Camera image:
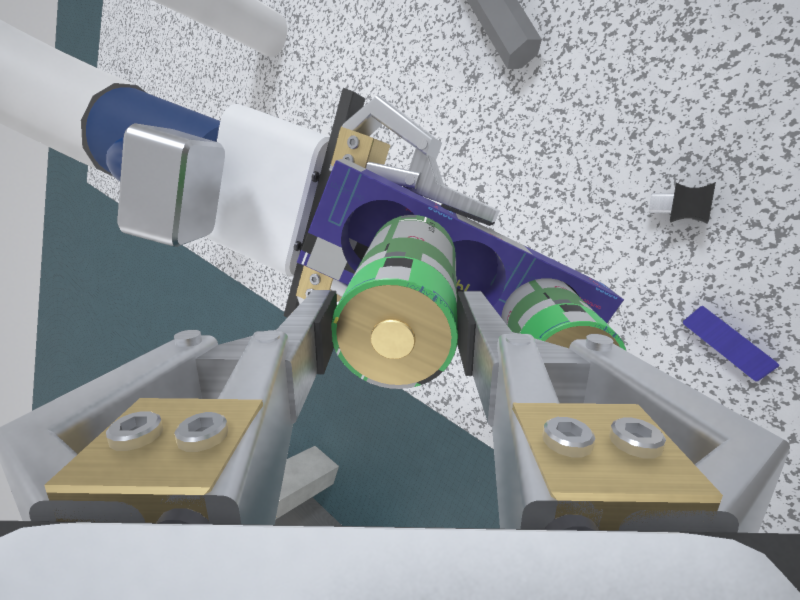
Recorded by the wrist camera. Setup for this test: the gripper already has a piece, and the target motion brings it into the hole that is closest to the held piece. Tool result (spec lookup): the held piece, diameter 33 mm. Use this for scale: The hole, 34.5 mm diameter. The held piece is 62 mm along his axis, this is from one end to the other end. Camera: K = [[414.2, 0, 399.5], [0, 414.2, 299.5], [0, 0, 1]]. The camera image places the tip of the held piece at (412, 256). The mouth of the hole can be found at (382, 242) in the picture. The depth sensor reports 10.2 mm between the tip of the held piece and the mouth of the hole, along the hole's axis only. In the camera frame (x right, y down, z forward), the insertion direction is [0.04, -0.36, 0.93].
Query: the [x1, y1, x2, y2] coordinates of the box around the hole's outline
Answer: [341, 199, 424, 282]

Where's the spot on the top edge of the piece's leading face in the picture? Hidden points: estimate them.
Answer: (412, 214)

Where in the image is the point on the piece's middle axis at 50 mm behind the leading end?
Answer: (398, 317)

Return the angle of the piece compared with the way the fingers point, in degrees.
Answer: 8.7 degrees

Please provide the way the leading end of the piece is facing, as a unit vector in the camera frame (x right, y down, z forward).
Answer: [0.11, -0.44, 0.89]

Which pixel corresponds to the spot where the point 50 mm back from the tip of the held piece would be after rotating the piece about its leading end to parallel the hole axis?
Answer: (410, 303)

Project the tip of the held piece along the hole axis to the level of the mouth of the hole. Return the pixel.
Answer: (413, 250)

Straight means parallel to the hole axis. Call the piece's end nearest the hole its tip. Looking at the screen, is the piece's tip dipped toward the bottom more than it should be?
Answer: No

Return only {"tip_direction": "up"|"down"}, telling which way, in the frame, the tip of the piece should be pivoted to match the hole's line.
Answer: {"tip_direction": "down"}

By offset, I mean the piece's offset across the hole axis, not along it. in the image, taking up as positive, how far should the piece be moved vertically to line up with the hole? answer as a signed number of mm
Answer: +3 mm

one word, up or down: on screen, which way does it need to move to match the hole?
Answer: up

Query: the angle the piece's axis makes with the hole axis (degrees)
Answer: 6.4 degrees
